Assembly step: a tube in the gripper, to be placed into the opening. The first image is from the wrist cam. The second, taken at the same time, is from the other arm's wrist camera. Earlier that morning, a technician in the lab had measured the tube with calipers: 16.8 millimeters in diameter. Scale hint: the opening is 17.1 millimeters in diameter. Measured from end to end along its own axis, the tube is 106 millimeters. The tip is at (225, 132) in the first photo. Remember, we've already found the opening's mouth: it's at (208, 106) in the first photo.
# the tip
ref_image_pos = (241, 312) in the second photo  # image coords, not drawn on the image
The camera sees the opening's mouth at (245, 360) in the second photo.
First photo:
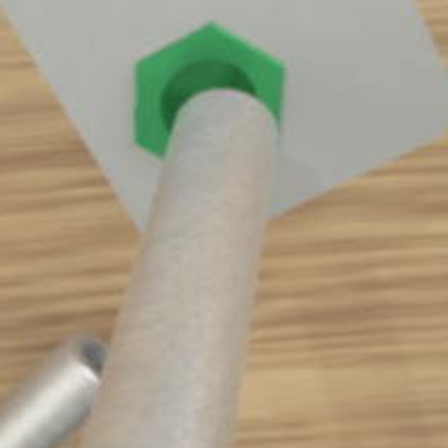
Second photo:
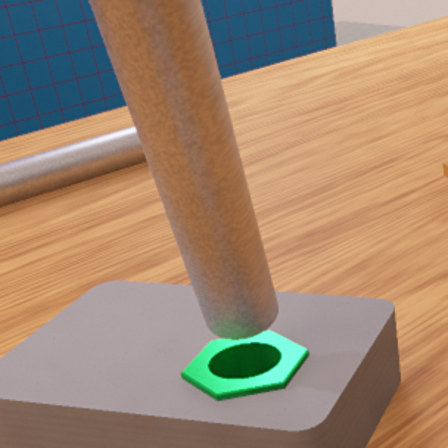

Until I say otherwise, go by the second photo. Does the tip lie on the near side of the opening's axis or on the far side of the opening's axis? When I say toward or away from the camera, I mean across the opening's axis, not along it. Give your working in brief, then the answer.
The second photo: tip at (241, 312), opening at (245, 360)
The first photo: tip at (225, 132), opening at (208, 106)
Let g be the gap along the axis, d the offset away from the second photo's camera, and s the offset to the right in the second photo
s ≈ 1.3 mm
In the second photo it looks 10.8 mm out along the axis: 0.87 g + 0.49 d = 10.8
In the first photo it looks 4.9 mm out along the axis: 0.36 g - 0.61 d + 0.7 s = 4.9
Solving: g = 12.1 mm, d = 0.6 mm
Answer: far side
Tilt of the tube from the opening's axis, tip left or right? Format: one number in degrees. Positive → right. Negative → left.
4
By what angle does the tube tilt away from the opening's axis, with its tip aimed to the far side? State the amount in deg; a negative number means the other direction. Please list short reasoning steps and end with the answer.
If it were straight, the tube would be seen about 64° from end-on
It's seen about 45° from end-on
Its rear end leans 64 - 45 = 19° to the near side, so its tip points to the far side
Answer: 19
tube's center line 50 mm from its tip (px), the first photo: (174, 366)
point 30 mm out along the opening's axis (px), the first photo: (231, 177)
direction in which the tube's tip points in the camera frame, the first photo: [0.25, -0.58, 0.77]
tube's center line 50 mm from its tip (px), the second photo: (183, 123)
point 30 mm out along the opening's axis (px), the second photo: (221, 239)
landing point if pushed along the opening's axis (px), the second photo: (250, 357)
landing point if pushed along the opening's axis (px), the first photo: (217, 106)
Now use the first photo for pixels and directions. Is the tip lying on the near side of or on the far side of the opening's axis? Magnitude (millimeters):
far side, 0.6 mm
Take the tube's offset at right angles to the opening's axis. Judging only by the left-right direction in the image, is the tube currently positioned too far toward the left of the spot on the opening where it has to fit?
No
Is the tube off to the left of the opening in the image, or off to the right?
It's off to the right.
